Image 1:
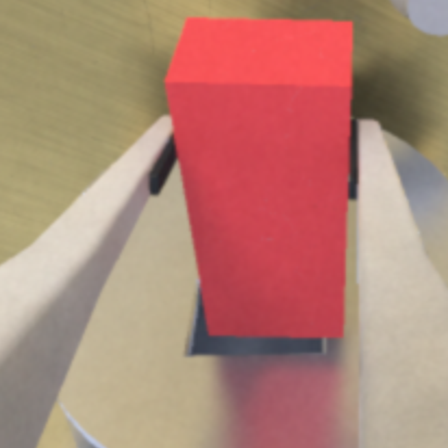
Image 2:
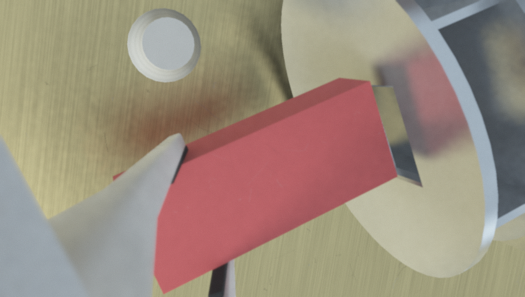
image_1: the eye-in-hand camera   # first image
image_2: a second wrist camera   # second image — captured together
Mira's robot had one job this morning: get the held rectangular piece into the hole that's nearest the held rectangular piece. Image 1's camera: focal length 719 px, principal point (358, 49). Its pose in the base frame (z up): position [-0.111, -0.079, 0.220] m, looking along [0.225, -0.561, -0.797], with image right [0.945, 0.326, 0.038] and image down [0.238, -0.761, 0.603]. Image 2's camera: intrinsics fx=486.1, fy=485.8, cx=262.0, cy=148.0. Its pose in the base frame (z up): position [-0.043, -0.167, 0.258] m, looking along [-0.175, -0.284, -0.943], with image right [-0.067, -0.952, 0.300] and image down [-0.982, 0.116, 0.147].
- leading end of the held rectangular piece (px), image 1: (280, 300)
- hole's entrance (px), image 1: (258, 314)
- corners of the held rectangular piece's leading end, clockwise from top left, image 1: (221, 266), (345, 268), (343, 338), (208, 335)
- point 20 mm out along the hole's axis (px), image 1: (254, 272)
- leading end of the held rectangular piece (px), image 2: (367, 125)
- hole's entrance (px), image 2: (388, 134)
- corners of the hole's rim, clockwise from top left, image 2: (358, 86), (391, 88), (420, 184), (386, 172)
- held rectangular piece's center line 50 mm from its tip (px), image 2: (246, 182)
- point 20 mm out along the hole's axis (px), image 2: (343, 155)
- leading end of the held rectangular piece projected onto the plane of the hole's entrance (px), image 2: (384, 118)
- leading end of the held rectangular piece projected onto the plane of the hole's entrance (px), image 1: (281, 315)
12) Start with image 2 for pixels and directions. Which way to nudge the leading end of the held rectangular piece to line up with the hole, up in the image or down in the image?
down
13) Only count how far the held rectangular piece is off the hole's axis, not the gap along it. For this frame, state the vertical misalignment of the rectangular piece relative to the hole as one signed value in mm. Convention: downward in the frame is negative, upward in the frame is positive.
+6.1 mm
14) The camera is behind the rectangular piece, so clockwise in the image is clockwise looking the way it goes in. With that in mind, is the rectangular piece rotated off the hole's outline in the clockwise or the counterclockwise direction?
It's rotated off in the clockwise direction.
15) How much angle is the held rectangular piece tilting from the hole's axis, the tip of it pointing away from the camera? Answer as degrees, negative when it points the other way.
0
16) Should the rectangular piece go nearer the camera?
No
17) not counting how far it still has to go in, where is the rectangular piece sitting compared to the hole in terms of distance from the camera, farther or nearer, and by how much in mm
nearer, 2.4 mm
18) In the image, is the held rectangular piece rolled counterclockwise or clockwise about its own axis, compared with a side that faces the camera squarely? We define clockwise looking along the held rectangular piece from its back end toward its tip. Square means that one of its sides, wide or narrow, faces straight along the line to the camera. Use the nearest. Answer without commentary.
clockwise
